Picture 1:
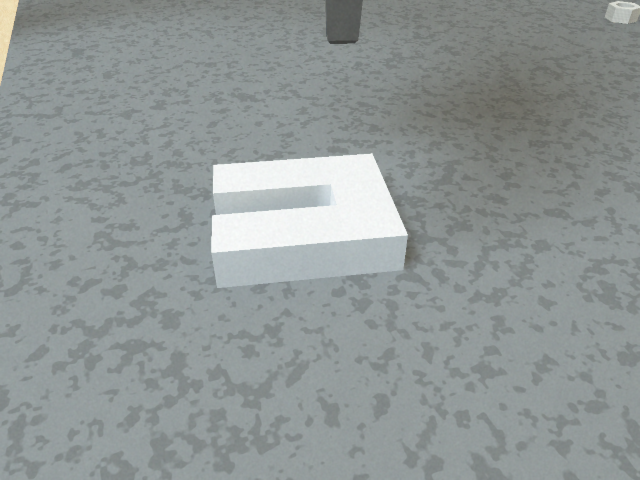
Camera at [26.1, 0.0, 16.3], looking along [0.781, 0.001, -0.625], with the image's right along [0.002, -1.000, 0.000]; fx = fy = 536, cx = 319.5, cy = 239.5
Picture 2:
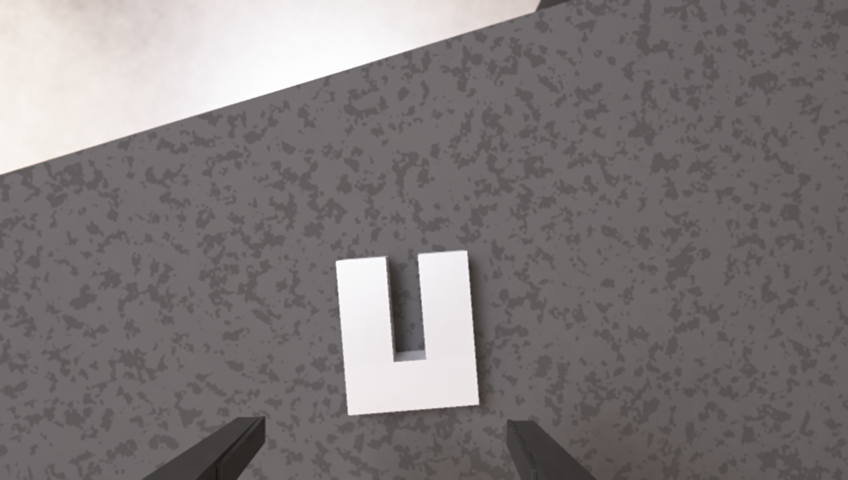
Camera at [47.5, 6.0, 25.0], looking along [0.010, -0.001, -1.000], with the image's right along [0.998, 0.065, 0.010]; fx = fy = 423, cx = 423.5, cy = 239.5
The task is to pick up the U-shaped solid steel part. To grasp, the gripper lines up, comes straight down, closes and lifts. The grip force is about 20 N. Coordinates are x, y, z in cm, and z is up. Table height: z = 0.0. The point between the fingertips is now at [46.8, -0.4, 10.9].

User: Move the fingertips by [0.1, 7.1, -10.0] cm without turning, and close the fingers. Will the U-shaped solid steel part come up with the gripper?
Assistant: No.

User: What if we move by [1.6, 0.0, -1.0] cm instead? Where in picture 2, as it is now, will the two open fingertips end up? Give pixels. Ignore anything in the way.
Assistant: [319, 419] and [544, 421]

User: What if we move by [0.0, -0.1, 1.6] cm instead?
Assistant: [246, 456] and [517, 459]
